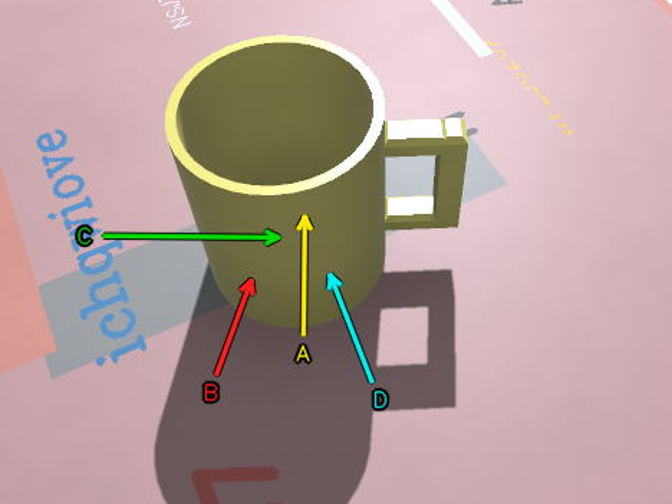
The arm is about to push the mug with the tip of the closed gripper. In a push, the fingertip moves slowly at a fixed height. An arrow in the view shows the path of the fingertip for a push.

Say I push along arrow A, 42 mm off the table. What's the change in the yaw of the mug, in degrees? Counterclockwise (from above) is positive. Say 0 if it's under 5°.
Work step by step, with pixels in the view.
The push goes from (303, 334) to (304, 216).
In the view, it goes mostly up.
The center of mass is at (307, 196). Projected to the push's height, it's at (305, 185).
The push's line passes through the center of mass.
Pushing up, through the center of mass, slides it with almost no turn.
Answer: 0
